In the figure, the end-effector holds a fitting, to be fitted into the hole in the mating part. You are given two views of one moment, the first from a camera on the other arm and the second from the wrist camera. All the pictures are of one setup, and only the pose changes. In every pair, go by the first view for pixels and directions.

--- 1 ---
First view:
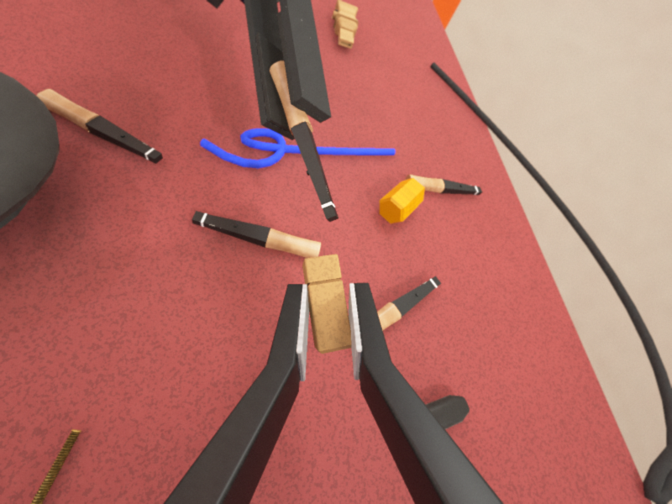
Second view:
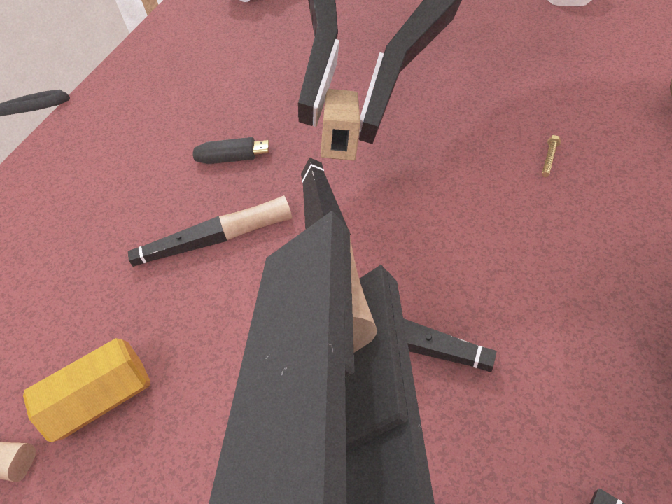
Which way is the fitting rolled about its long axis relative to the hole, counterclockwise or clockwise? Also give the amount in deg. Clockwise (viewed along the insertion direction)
22.2 degrees clockwise

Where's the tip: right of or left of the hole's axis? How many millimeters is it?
7 mm right

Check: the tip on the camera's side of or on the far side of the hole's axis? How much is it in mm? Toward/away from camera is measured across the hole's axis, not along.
4 mm to the far side

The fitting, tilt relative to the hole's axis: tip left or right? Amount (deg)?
8.9 degrees right

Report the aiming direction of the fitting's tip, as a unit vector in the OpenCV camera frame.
[0.32, 0.93, -0.17]

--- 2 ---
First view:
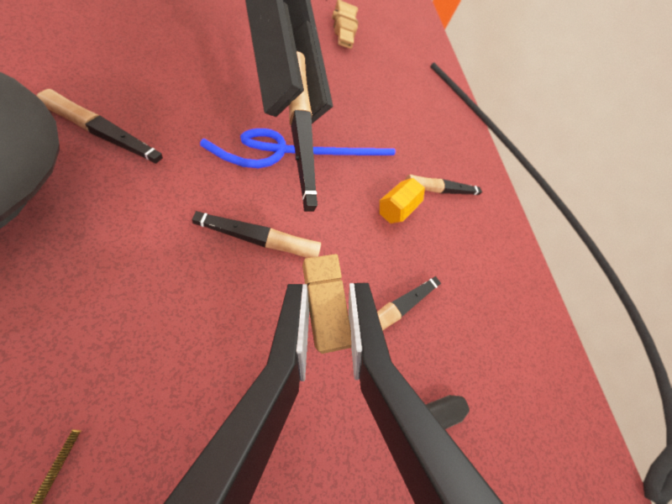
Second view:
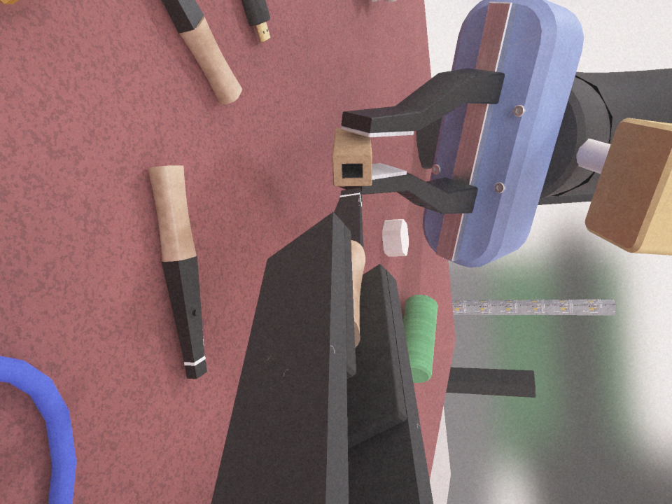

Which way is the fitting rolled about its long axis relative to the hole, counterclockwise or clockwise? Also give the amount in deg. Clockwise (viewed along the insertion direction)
9.0 degrees counterclockwise

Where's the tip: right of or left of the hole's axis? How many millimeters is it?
0 mm

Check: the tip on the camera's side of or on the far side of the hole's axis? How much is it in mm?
0 mm

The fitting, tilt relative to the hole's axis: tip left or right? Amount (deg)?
2.6 degrees left

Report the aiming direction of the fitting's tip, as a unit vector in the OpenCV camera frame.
[0.13, 0.96, -0.25]

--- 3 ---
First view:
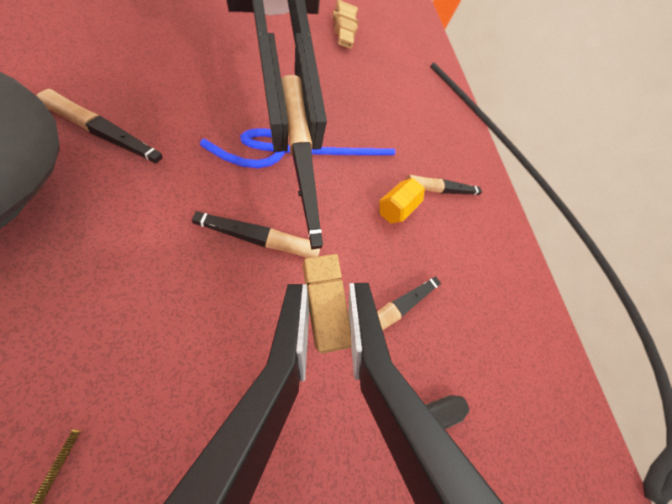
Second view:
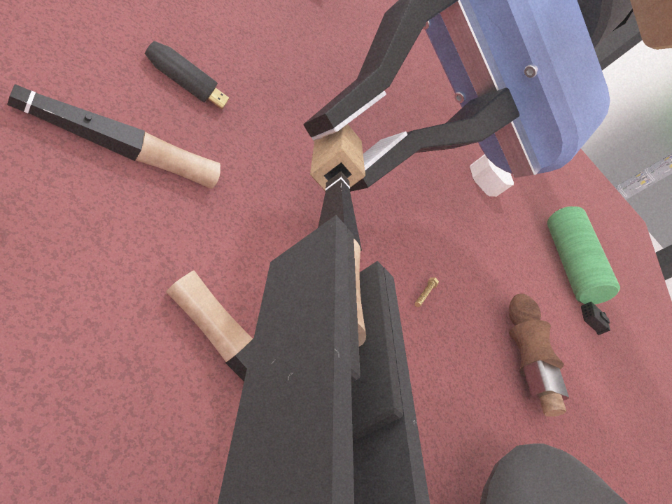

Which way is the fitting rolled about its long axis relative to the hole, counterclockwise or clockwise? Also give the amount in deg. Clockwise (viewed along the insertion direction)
0.0 degrees

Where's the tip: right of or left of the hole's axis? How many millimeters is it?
0 mm

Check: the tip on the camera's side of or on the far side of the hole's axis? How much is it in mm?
0 mm

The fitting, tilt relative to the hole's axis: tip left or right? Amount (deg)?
0.0 degrees

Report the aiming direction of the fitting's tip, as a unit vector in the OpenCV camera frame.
[0.17, 0.97, -0.19]

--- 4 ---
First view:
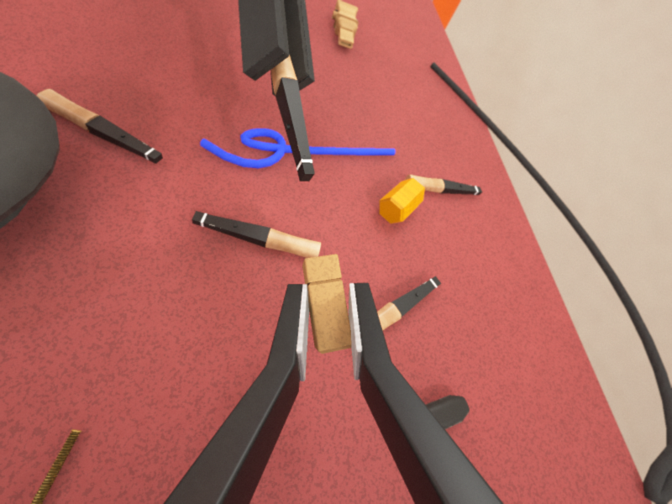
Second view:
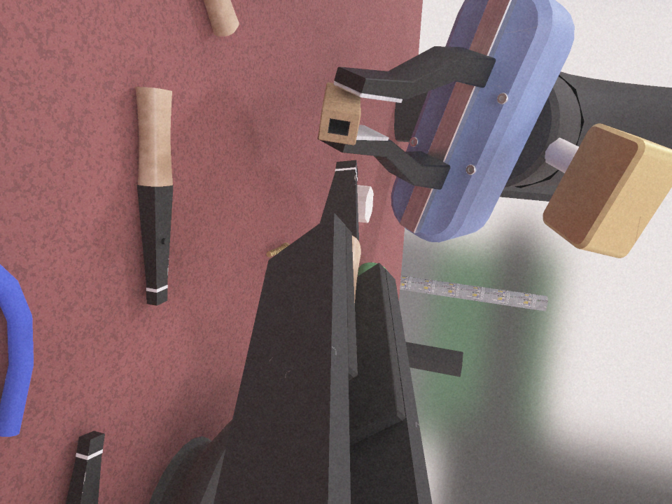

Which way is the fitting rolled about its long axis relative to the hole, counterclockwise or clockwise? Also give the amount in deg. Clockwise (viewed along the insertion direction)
16.7 degrees counterclockwise

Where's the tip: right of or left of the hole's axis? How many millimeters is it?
1 mm right

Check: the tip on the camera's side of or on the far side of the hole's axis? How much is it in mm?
3 mm to the camera's side

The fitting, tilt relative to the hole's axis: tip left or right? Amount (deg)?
3.6 degrees right

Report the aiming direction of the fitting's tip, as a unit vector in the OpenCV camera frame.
[0.23, 0.95, -0.21]

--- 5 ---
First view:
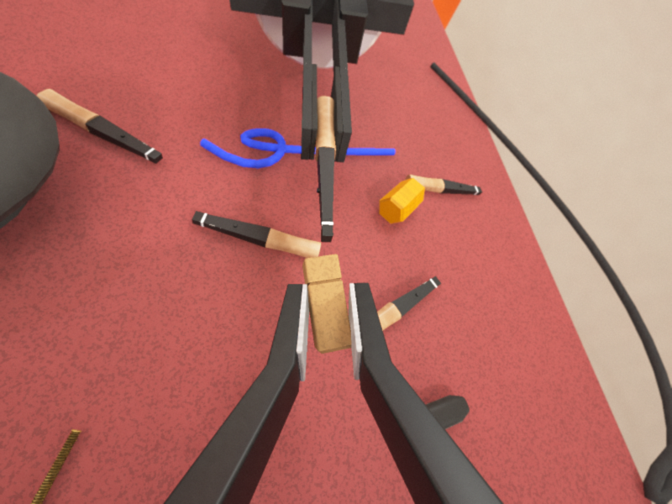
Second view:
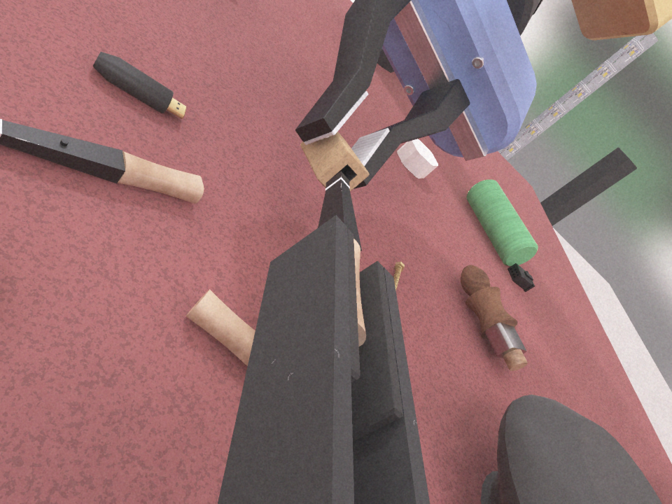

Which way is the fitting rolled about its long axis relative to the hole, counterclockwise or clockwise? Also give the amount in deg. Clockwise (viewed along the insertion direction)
0.0 degrees

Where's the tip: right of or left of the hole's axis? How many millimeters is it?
4 mm right

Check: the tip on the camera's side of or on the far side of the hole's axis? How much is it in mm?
2 mm to the far side

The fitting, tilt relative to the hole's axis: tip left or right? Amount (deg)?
8.1 degrees left

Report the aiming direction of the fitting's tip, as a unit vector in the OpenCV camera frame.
[0.02, 0.92, -0.39]
